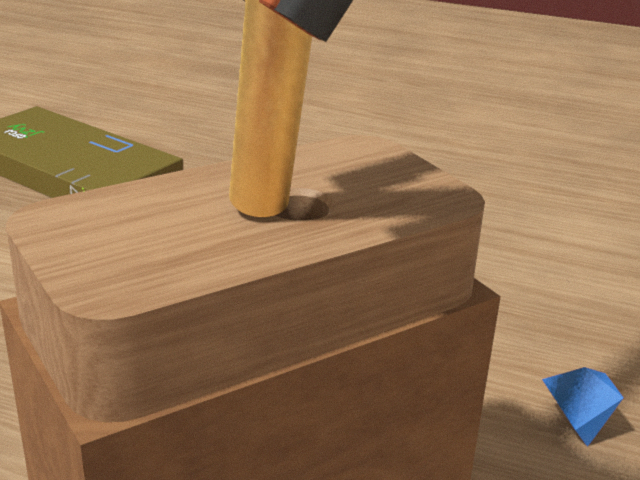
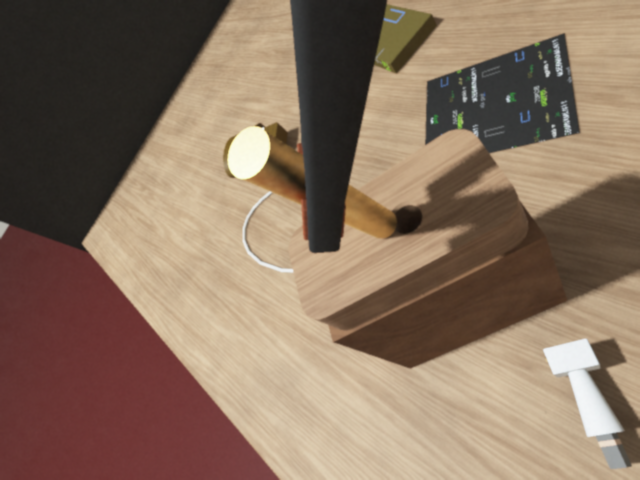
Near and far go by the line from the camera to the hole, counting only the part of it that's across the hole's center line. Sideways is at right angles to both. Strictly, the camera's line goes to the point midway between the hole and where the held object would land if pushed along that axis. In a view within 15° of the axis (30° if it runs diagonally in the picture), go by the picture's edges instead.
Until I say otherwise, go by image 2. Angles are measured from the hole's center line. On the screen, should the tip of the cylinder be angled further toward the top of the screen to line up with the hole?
No
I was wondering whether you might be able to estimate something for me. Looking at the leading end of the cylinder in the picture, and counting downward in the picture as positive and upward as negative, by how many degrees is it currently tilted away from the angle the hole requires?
-6°
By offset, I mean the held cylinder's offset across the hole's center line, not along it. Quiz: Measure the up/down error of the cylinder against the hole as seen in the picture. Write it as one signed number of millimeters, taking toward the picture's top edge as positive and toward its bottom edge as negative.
-9.0 mm
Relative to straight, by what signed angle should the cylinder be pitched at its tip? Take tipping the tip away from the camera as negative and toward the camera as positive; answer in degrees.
+12°
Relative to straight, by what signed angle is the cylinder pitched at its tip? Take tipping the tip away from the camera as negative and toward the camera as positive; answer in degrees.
-12°
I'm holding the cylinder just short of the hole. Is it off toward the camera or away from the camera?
It's off away from the camera.
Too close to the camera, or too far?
Too far.
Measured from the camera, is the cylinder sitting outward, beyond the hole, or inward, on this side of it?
Outward
